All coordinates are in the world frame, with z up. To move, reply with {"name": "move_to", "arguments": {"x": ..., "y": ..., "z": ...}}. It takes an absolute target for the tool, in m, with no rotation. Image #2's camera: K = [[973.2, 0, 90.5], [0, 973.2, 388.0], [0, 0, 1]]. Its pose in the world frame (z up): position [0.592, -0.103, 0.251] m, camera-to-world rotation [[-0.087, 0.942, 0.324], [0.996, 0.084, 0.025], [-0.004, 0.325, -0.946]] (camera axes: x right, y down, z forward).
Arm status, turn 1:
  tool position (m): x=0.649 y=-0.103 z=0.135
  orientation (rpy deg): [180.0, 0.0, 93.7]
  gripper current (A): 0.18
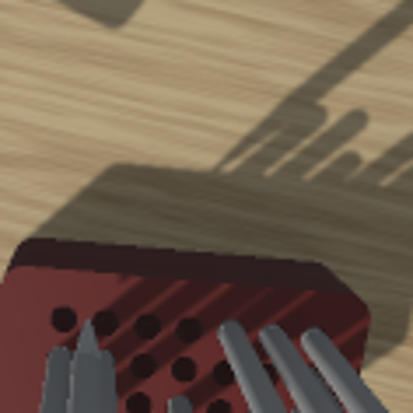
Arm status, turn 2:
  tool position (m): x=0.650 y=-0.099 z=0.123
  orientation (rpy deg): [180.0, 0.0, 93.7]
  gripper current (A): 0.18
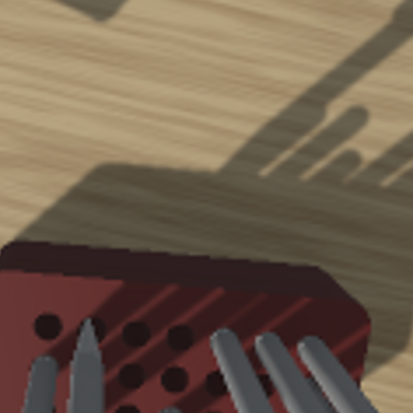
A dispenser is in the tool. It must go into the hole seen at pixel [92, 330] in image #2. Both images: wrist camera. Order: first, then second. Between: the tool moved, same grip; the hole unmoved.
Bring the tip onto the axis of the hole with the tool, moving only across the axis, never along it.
{"name": "move_to", "arguments": {"x": 0.652, "y": -0.098, "z": 0.123}}
